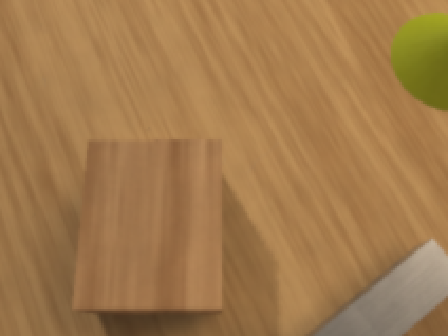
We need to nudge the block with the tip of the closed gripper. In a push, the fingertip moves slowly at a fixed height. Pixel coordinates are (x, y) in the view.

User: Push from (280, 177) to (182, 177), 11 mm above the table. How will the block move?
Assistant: It slides, and turns counterclockwise by about 40° (seen from above).
